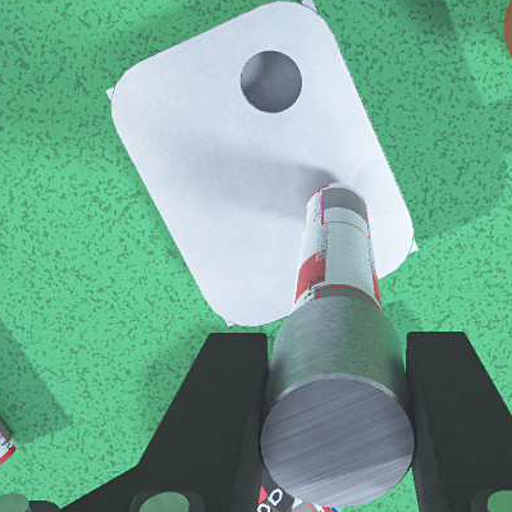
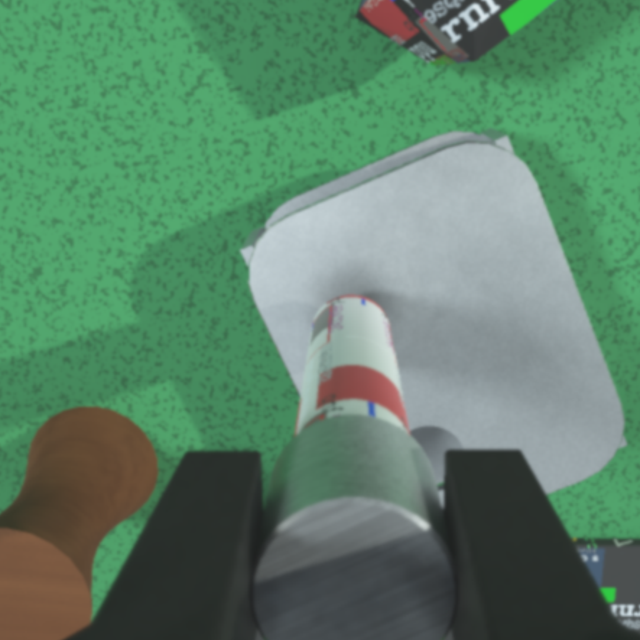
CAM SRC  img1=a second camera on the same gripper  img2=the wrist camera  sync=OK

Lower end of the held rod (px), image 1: (336, 212)
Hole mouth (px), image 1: (271, 82)
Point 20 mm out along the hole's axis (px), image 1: (263, 88)
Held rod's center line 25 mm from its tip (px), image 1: (336, 244)
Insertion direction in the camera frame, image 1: [0.00, -0.25, 0.97]
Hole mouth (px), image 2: (428, 459)
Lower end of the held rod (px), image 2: (350, 333)
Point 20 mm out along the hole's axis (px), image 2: (436, 501)
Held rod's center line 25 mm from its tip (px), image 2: (351, 369)
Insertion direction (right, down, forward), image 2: [0.00, -0.24, 0.97]
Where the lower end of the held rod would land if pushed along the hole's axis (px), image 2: (350, 318)
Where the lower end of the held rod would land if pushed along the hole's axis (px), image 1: (336, 202)

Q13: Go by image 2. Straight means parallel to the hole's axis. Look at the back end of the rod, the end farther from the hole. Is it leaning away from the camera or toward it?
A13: Toward it

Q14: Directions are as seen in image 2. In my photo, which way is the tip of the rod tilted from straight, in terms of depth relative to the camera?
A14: Away from the camera

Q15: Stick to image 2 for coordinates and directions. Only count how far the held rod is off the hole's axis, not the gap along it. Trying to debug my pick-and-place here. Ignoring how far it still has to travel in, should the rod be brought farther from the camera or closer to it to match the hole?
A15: Farther

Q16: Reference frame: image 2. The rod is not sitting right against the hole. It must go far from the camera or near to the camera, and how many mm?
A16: Far from the camera, by 39 mm.

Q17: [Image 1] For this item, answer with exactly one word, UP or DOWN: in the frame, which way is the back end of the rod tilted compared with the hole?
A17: DOWN
